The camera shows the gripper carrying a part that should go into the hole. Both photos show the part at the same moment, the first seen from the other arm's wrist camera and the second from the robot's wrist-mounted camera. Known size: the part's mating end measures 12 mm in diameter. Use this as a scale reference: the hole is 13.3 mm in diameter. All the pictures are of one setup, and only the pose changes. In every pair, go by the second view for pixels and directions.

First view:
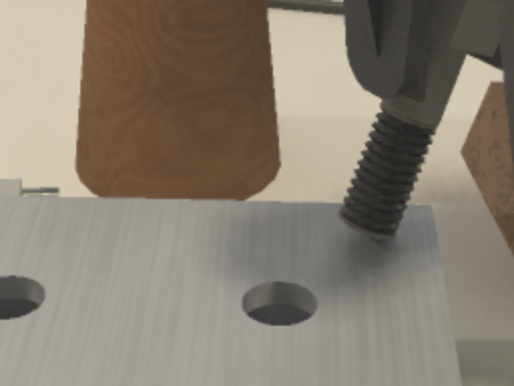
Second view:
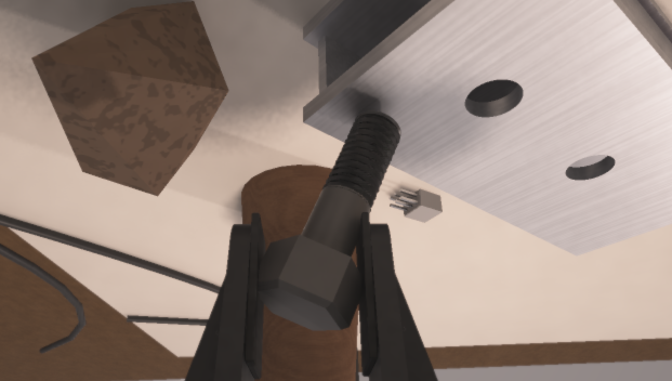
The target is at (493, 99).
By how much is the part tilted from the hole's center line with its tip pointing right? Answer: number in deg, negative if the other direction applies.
21
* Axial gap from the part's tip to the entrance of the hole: 2.3 mm

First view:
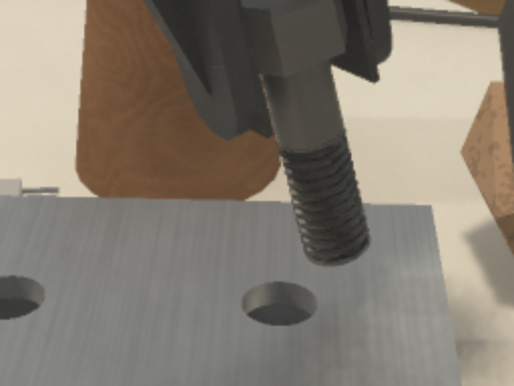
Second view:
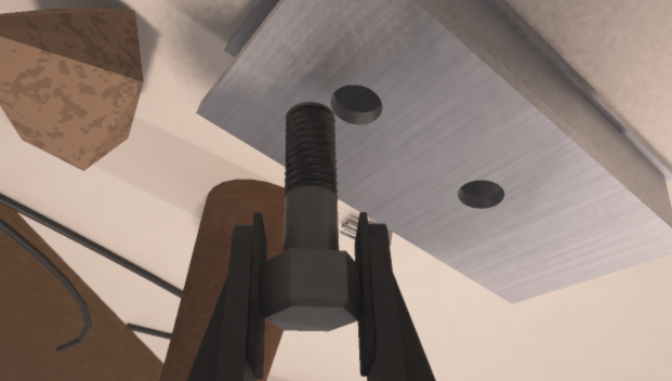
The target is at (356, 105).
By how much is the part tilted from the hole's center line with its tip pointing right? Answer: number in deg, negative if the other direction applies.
-12
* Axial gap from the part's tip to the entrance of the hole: 9.3 mm

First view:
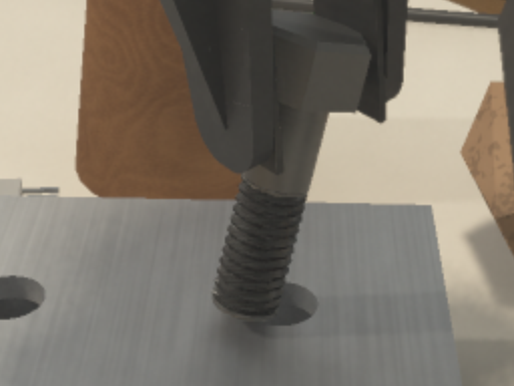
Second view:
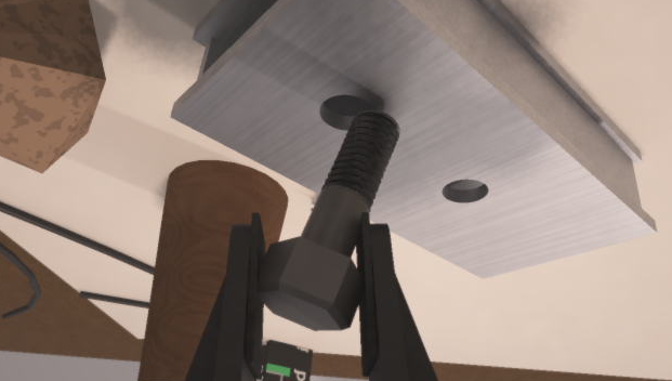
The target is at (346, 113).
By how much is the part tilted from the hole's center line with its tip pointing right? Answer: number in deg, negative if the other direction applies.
16
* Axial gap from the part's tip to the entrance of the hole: 2.4 mm

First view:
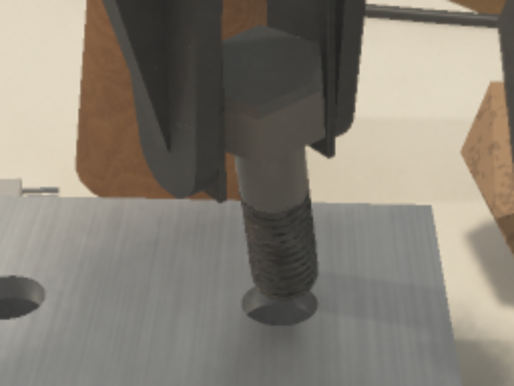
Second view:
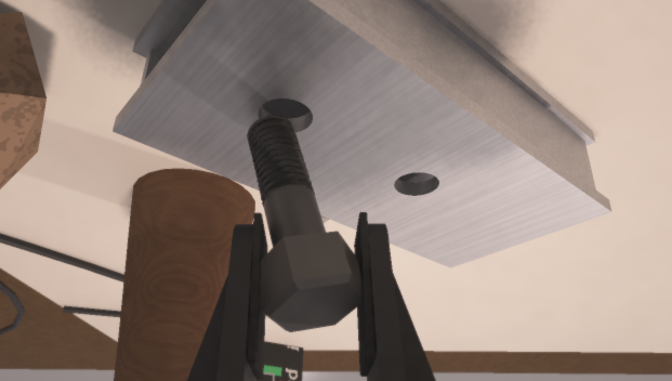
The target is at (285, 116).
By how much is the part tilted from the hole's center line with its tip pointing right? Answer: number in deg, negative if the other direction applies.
-14
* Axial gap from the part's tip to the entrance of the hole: 2.7 mm

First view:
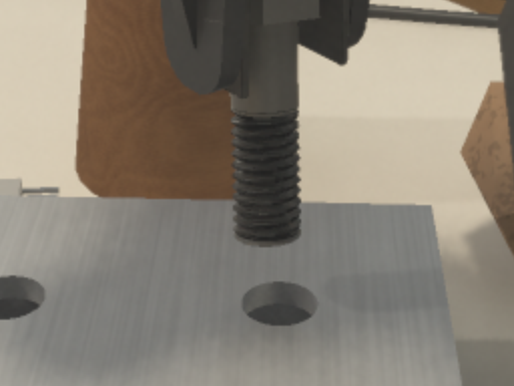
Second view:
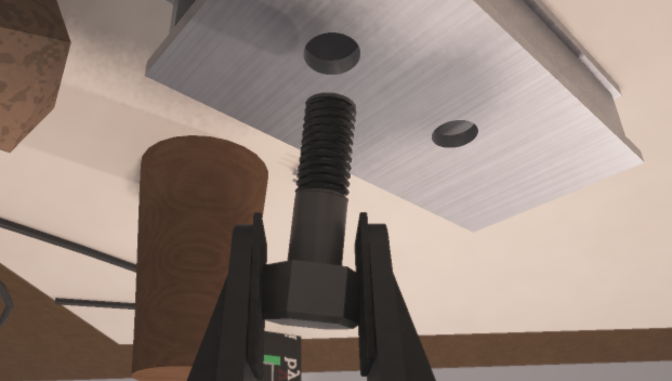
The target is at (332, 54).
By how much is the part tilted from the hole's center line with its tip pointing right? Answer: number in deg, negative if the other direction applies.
7
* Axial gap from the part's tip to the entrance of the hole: 11.3 mm
